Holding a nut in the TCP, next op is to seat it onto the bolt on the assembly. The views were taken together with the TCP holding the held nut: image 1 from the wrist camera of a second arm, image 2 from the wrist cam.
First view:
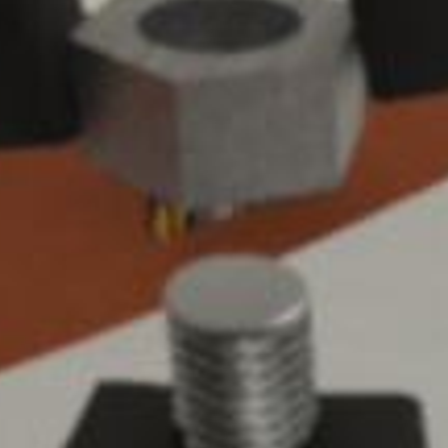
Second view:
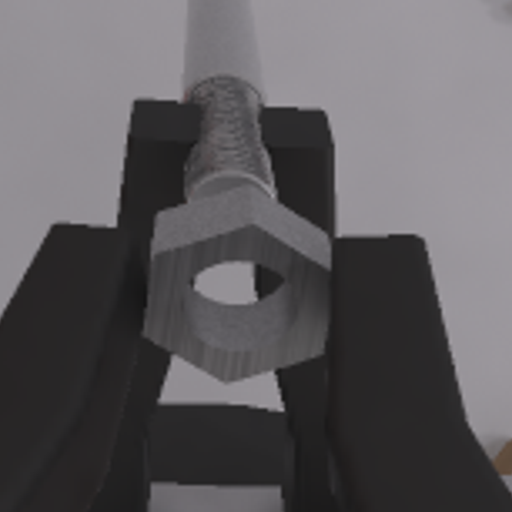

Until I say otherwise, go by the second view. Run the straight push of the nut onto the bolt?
Yes. It's lined up and straight, so slide it straight on.
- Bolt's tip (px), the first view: (235, 289)
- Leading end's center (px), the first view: (225, 143)
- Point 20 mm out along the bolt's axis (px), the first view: (218, 19)
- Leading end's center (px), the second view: (235, 262)
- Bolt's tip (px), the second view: (231, 211)
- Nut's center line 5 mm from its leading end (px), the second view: (237, 288)
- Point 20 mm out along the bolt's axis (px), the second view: (239, 309)
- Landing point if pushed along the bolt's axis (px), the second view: (231, 211)
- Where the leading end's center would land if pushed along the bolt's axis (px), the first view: (235, 288)
